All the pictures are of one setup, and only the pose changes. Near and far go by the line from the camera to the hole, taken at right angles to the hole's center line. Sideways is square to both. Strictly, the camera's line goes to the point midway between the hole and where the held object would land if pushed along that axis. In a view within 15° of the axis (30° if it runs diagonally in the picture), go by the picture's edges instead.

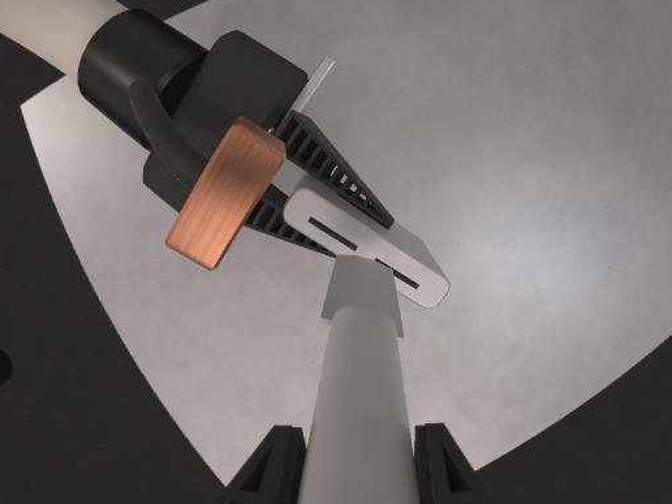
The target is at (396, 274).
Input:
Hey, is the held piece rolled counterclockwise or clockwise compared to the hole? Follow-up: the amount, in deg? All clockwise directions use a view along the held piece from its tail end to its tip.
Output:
19° counterclockwise
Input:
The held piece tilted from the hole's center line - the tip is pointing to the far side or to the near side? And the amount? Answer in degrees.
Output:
4° to the far side
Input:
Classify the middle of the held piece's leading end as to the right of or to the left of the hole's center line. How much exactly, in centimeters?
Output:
1.19 cm left
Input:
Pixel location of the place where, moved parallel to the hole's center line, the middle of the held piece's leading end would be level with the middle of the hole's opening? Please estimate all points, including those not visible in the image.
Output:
(363, 252)

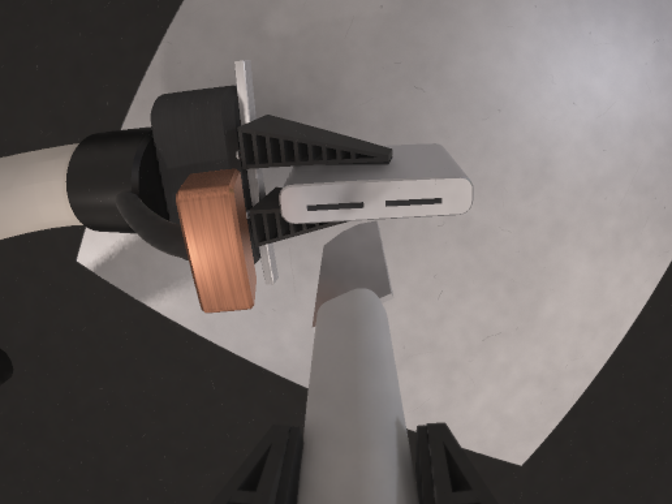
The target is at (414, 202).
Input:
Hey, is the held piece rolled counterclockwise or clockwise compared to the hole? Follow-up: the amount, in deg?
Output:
22° counterclockwise
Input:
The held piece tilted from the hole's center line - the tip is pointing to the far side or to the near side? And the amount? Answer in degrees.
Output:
5° to the far side
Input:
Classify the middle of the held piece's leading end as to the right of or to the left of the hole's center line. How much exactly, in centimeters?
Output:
2.92 cm left
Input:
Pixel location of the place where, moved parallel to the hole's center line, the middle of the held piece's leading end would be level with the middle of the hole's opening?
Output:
(351, 219)

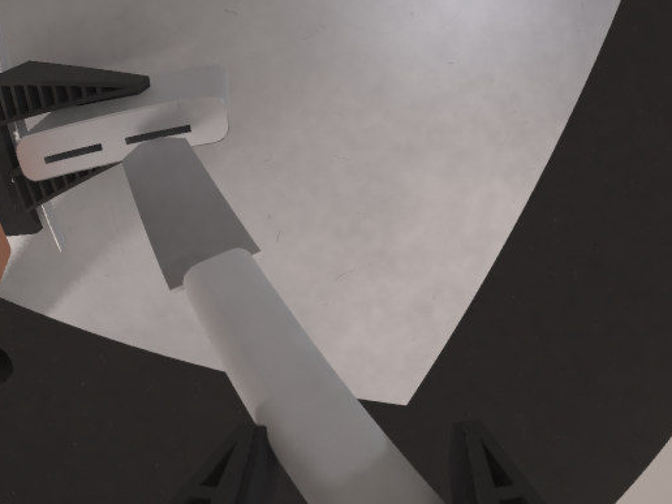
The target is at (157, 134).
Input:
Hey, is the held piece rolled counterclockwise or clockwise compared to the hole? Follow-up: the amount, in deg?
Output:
0°
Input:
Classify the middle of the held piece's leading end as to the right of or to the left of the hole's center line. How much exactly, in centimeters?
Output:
0.17 cm left
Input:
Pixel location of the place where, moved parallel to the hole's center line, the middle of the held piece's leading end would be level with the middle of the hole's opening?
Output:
(150, 139)

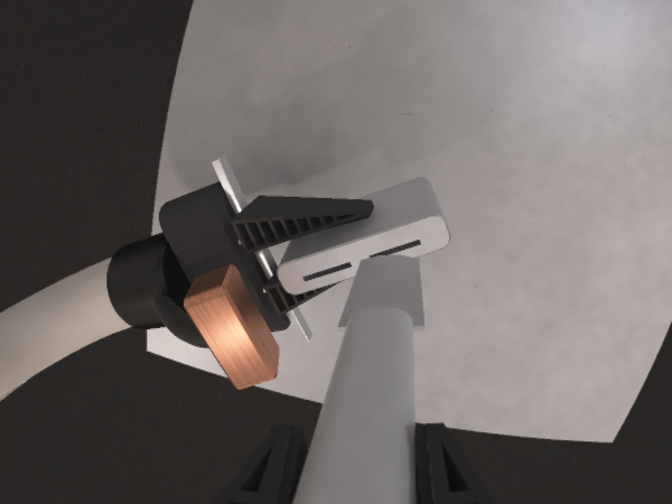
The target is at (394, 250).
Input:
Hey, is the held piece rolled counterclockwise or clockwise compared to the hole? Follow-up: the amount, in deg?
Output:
17° clockwise
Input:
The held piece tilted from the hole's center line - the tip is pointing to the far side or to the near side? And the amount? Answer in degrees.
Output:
9° to the far side
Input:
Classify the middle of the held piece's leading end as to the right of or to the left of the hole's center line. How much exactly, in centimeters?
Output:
0.21 cm left
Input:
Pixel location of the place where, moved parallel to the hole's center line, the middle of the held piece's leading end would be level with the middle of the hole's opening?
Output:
(389, 240)

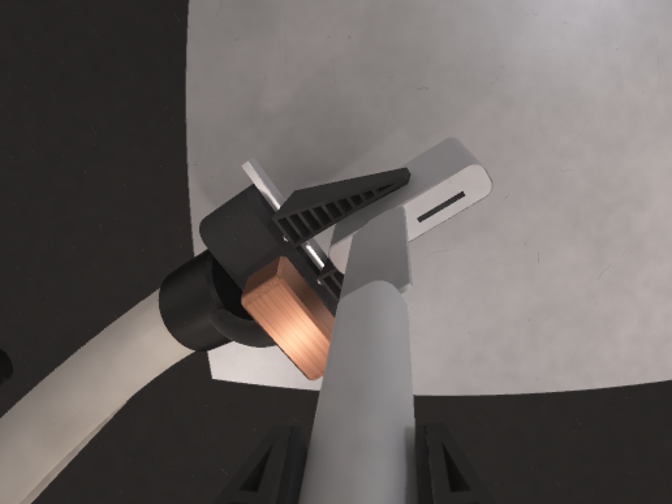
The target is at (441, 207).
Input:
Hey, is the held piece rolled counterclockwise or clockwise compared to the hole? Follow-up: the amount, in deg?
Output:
0°
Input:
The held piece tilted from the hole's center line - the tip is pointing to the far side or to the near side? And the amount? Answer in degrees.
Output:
1° to the far side
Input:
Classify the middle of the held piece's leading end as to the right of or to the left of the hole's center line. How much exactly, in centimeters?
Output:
2.81 cm left
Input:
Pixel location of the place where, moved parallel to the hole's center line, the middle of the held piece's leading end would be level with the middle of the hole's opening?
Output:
(379, 201)

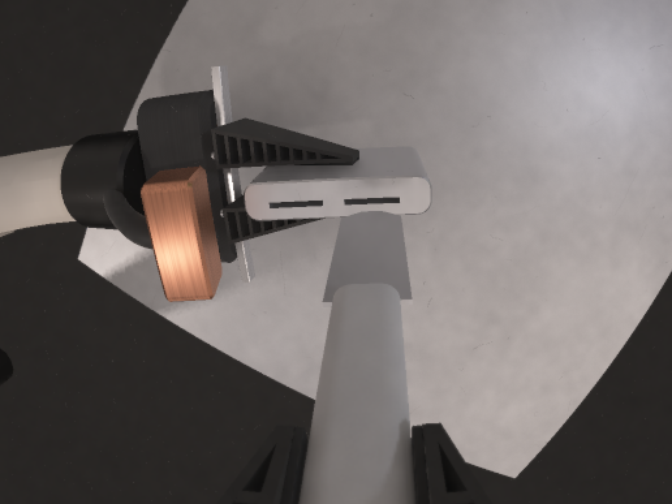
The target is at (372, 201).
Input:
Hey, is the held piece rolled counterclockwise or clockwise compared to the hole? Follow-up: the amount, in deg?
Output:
0°
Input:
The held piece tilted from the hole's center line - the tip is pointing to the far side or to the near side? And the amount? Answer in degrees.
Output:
0°
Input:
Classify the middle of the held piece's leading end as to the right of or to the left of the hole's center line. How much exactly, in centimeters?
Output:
0.00 cm
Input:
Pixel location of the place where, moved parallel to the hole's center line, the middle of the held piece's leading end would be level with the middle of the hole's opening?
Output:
(372, 201)

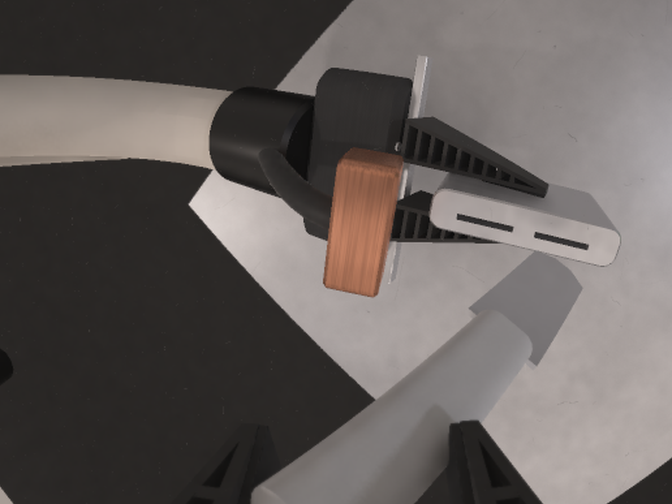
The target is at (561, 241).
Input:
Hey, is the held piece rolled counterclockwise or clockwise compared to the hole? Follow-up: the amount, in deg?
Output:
19° clockwise
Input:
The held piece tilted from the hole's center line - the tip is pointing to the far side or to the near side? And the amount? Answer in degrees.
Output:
12° to the far side
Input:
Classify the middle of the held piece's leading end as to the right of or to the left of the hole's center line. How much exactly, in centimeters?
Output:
0.27 cm left
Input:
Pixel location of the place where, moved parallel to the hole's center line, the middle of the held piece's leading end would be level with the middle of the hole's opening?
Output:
(558, 251)

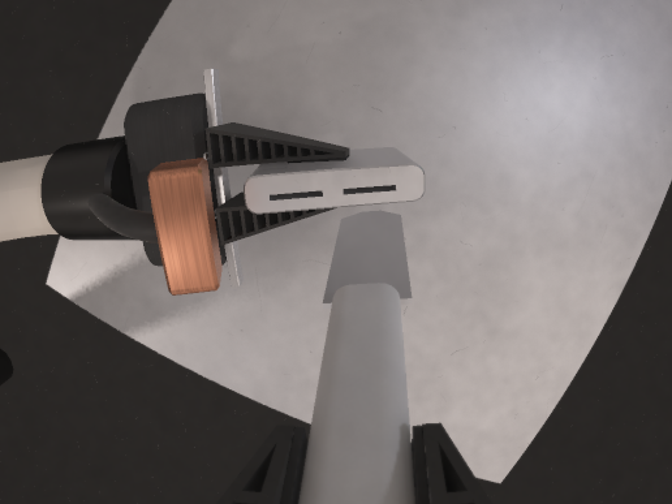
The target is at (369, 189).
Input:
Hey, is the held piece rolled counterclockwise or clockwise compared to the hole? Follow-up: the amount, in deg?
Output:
2° counterclockwise
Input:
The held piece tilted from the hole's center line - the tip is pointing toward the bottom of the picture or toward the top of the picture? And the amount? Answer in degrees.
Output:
4° up
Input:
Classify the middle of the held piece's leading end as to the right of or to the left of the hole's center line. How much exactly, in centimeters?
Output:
0.20 cm left
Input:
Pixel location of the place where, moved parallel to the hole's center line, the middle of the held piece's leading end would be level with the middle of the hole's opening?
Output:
(365, 198)
